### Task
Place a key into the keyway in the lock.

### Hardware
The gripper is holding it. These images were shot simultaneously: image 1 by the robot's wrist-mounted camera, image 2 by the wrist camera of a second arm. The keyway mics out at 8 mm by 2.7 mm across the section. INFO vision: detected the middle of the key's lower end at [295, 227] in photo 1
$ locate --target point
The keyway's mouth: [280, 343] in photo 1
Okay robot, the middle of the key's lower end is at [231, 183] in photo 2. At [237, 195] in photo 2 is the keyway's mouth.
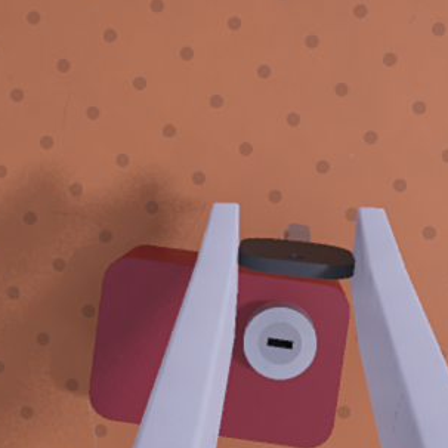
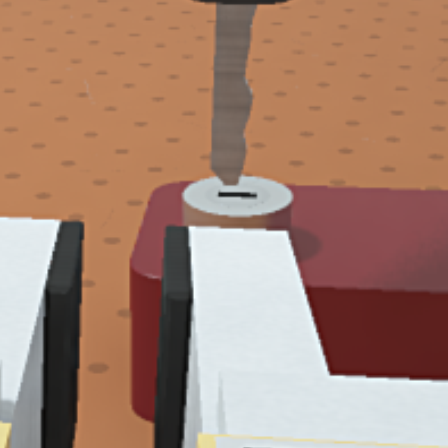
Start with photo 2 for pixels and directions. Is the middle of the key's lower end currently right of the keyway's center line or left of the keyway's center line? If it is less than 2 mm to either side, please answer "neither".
neither
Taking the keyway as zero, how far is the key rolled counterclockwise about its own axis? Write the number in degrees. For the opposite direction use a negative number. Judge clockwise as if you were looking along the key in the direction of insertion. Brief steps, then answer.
Across its leading end, its midline runs from [224, 183] to [237, 183]
Matched to the keyway, that would run from [224, 183] to [237, 184]
So it's rolled about 2° counterclockwise
Answer: 2
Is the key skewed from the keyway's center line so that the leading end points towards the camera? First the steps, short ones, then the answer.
If it were straight, the key would be seen about 69° from end-on
It's seen about 72° from end-on
Its tail end leans 72 - 69 = 3° away from the camera, so its leading end points towards the camera
Answer: yes
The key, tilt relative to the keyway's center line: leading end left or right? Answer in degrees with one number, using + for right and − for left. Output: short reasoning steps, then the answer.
Leading end at [231, 183]
30 mm back along its center line: [238, 14]
If it were straight, that would be at [235, 16]
The difference has a component of 2.8 px right
At about 6.02 px/mm, that's 2.8 / 6.02 = 0.5 mm
Its tail end leans asin(0.5 / 30) = 1° that way, so its leading end points left
Answer: -1
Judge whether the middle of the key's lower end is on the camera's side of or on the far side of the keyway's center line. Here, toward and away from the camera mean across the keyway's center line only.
camera's side
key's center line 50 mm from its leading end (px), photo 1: [295, 261]
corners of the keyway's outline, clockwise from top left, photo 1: [267, 337], [293, 341], [292, 349], [266, 345]
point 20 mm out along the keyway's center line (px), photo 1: [280, 360]
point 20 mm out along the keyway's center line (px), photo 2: [240, 103]
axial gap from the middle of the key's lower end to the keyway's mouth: 17.4 mm
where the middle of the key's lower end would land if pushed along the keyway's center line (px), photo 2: [228, 272]
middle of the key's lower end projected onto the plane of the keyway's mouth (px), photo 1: [294, 221]
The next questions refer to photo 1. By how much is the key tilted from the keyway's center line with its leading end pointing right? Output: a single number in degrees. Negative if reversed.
1
